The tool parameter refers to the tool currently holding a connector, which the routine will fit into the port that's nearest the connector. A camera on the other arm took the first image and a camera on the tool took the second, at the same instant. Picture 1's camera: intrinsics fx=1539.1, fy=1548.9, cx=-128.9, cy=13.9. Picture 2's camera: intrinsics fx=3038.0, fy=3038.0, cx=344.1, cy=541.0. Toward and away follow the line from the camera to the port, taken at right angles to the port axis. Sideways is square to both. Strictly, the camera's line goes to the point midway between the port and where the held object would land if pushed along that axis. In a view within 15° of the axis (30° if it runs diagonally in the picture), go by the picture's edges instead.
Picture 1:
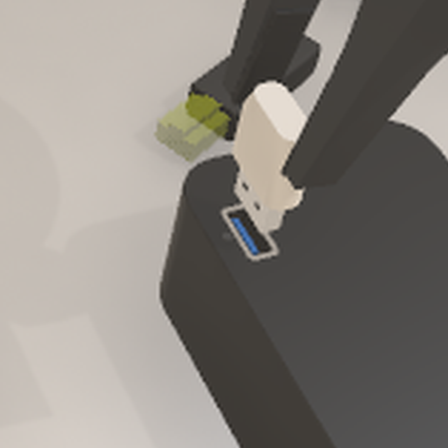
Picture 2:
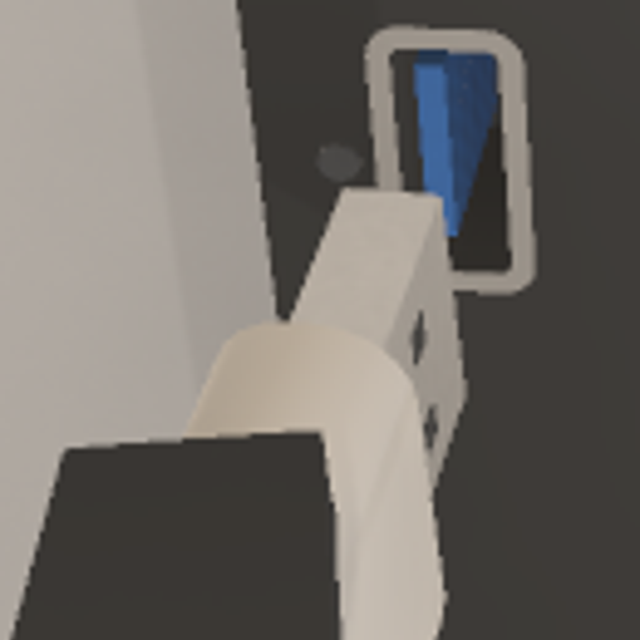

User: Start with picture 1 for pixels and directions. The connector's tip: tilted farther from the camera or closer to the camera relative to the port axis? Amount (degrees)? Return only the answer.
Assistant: 5° farther

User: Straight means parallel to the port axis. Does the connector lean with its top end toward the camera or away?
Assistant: toward

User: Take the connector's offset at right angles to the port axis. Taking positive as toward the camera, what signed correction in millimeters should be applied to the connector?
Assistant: -1.1 mm

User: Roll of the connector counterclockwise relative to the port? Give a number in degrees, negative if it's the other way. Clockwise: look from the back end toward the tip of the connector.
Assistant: 1
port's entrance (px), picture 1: [249, 231]
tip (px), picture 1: [256, 209]
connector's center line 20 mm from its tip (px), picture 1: [272, 151]
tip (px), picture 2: [406, 292]
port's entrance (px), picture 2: [452, 164]
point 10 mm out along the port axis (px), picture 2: [411, 297]
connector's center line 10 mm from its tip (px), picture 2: [348, 448]
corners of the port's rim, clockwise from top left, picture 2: [388, 47], [498, 51], [512, 274], [408, 268]
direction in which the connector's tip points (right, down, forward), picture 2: [0.26, -0.71, 0.65]
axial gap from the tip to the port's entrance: 8.5 mm
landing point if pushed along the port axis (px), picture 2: [441, 179]
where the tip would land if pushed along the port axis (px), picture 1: [249, 235]
